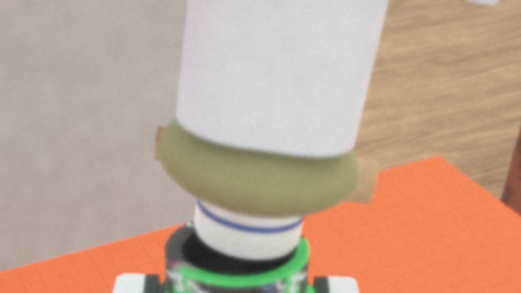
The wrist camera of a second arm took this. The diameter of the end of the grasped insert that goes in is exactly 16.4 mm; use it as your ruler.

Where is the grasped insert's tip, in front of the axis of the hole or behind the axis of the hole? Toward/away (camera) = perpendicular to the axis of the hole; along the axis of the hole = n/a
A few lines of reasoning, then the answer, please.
Tip at (246, 233), hole at (237, 245)
Gap along the axis ≈ 1.2 mm
Pushed straight in, it lands at (246, 239)
Its miss has a component of 5.5 px away from the viewer
Scale that way ≈ 3.17 px/mm
Offset = 5.5 / 3.17 = 1.7 mm
=> behind
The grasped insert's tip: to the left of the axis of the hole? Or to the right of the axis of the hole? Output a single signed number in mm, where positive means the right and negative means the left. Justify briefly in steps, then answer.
Tip at (246, 233), hole at (237, 245)
Gap along the axis ≈ 1.2 mm
Pushed straight in, it lands at (246, 239)
Its miss has a component of 9.0 px to the right
Scale that way ≈ 6.47 px/mm
Offset = 9.0 / 6.47 = 1.4 mm
=> 1.4
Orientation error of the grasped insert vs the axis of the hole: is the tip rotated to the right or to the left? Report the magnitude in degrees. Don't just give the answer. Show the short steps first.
Tip at (246, 233)
30 mm back along its center line: (279, 38)
If it were straight, that would be at (250, 36)
The difference has a component of 29.3 px to the right
At about 7.44 px/mm, that's 29.3 / 7.44 = 3.9 mm
Its tail end leans asin(3.9 / 30) = 7° that way, so its tip points to the left
=> left, 7°
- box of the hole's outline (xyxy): [181, 219, 292, 274]
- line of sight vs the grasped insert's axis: 62°
